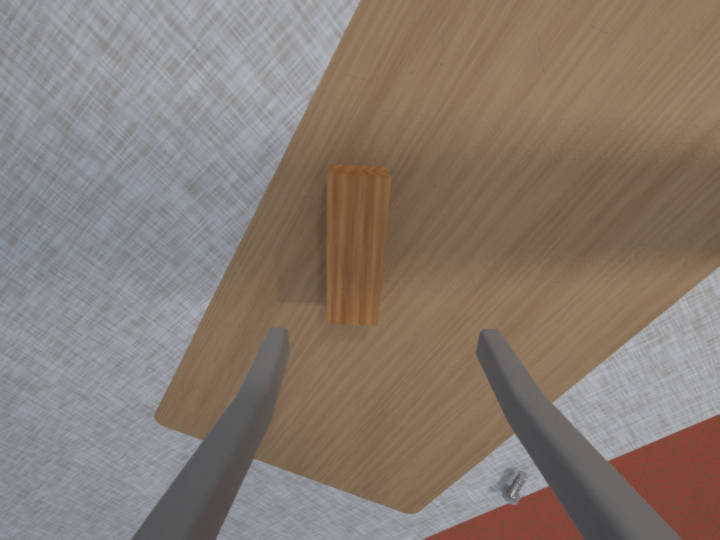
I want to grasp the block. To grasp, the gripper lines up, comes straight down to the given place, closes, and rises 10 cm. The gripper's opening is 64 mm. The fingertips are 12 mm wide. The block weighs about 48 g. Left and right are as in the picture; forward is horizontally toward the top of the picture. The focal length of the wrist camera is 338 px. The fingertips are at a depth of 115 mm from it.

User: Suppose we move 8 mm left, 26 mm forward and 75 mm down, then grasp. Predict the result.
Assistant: The fingers miss it, and close on air.

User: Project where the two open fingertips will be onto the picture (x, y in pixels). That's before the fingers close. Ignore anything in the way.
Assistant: [295, 204] and [422, 206]
